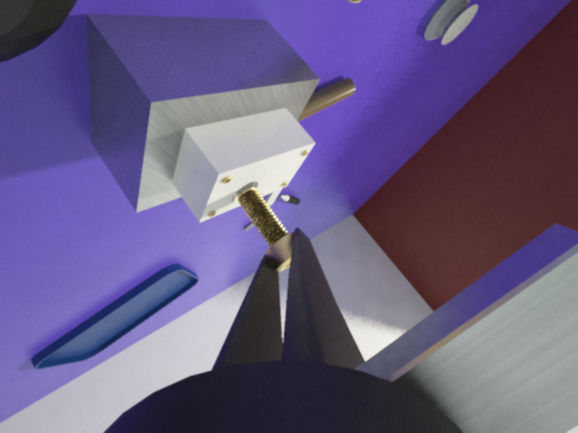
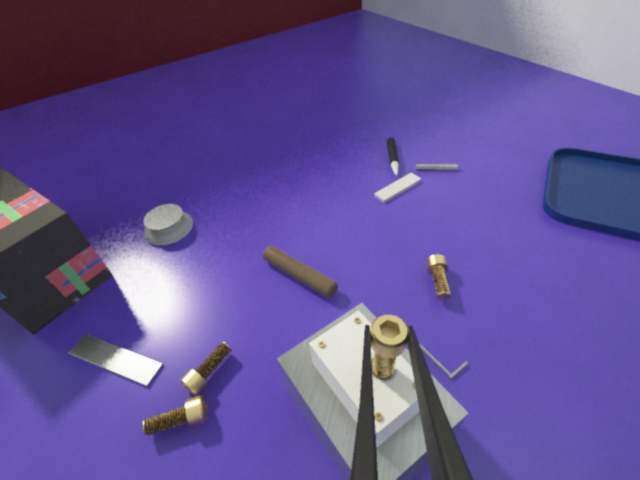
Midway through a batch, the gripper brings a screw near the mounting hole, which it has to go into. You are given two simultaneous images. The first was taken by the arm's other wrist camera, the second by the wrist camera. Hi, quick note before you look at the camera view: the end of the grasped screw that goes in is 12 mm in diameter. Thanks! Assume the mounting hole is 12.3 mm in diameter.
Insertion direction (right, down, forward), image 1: [-0.60, -0.77, 0.23]
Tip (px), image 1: (246, 194)
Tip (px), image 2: (382, 368)
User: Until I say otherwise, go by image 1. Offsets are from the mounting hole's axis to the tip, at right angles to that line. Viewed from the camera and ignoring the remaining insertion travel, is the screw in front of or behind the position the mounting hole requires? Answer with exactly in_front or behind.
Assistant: in_front
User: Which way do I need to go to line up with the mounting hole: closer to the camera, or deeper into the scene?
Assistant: Deeper into the scene.
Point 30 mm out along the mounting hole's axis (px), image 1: (279, 237)
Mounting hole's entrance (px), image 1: (245, 192)
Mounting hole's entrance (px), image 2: (382, 368)
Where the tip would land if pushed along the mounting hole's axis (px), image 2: (382, 369)
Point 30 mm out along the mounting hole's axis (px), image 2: (385, 341)
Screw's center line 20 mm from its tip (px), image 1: (268, 225)
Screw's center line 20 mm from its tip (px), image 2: (385, 351)
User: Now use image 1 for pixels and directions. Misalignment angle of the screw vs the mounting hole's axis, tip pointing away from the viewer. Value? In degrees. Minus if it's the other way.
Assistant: -1
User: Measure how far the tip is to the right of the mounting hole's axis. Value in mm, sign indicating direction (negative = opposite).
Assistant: -0.2
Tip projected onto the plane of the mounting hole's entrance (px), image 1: (244, 191)
